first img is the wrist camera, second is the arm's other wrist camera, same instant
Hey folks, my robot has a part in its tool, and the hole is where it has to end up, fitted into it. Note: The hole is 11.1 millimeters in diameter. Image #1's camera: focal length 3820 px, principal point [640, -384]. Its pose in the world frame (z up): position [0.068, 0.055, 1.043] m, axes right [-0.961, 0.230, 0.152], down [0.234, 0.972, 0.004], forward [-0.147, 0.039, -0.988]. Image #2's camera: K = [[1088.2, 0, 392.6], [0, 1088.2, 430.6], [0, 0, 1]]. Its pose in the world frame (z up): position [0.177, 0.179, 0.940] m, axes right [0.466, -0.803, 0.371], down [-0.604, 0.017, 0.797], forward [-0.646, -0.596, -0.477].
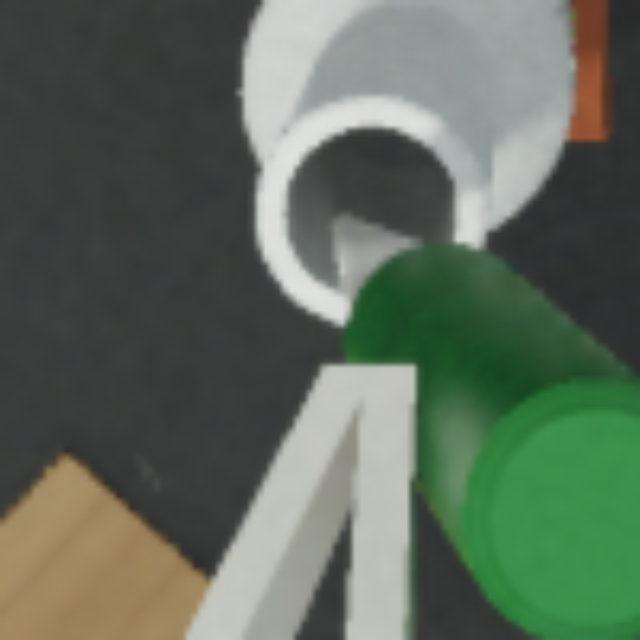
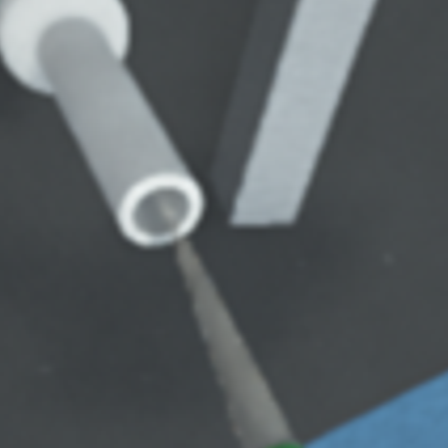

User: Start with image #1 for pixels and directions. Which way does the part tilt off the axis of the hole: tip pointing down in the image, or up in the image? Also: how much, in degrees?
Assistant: down, 4 degrees

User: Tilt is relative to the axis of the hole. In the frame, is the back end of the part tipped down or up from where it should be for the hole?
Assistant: up

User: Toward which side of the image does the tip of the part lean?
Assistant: Left

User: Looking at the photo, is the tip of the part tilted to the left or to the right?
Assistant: To the left.

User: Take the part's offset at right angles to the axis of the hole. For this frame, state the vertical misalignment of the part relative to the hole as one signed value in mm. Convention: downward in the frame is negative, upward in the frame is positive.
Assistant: -0.8 mm

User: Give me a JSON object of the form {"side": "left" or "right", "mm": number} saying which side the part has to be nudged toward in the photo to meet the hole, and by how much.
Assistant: {"side": "right", "mm": 1.6}

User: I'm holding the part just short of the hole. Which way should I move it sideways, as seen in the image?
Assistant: Right.

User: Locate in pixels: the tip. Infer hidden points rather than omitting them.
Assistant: [343, 228]

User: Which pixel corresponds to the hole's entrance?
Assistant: [371, 213]

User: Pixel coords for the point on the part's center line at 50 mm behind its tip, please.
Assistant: [432, 330]

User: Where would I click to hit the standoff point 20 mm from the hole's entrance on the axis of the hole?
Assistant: [354, 270]

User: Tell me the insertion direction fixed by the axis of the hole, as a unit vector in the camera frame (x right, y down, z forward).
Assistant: [-0.02, -0.01, 1.00]

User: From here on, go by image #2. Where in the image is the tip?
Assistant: [165, 207]

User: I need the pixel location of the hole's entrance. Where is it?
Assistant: [161, 211]

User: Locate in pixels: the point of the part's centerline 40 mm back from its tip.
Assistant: [244, 389]

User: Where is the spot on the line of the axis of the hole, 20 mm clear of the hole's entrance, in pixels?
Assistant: [201, 284]

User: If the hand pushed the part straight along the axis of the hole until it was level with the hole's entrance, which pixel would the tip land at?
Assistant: [162, 202]

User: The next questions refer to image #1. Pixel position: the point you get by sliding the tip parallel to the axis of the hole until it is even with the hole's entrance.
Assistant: [344, 225]
